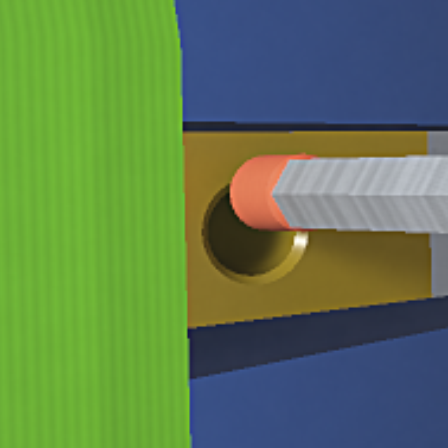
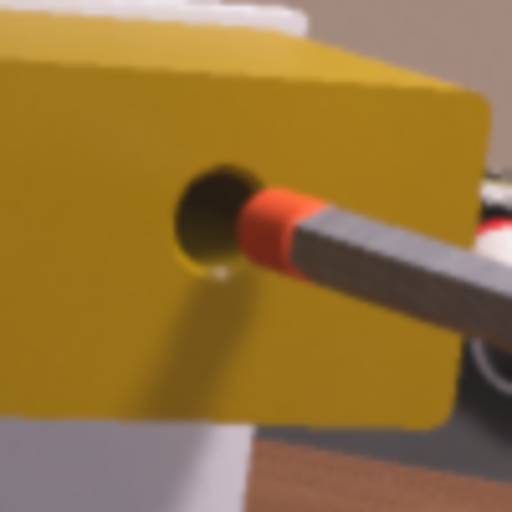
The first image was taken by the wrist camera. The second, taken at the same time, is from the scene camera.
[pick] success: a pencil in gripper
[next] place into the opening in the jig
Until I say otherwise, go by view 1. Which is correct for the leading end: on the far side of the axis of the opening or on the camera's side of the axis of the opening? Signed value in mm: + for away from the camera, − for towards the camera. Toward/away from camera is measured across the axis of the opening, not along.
-0.2
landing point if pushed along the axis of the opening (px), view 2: (257, 223)
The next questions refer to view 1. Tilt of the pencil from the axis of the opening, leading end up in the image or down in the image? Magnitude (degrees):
0 deg
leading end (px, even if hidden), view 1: (263, 192)
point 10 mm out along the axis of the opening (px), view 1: (299, 231)
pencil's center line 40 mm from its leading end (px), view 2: (481, 298)
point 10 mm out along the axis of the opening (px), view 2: (272, 240)
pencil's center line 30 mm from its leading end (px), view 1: (402, 193)
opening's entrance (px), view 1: (256, 230)
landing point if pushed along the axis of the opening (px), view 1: (255, 192)
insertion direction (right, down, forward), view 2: [-0.59, -0.17, 0.79]
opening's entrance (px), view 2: (221, 221)
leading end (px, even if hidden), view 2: (267, 227)
